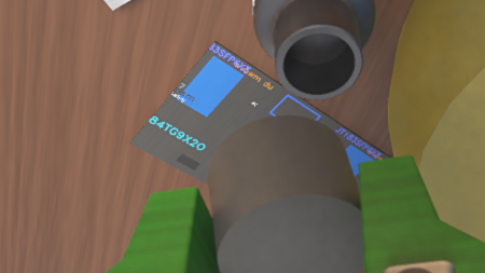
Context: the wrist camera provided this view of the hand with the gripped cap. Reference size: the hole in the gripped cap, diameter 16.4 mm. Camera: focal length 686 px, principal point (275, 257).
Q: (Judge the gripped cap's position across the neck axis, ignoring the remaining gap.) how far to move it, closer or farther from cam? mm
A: farther, 1.0 mm
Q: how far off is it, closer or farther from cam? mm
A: closer, 1.0 mm
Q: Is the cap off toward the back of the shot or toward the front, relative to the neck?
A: Toward the front
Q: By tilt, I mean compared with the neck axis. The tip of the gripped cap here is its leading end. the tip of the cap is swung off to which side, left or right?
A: left
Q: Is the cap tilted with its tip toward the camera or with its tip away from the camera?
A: It's tilted 1.6° with its tip away from the camera.
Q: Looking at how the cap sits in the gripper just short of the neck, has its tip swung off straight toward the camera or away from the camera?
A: Its tip has swung 1.6° away from the camera.
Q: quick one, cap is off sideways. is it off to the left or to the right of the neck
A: to the left
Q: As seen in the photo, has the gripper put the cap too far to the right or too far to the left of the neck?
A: It has put it too far to the left.
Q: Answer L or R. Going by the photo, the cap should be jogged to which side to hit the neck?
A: R
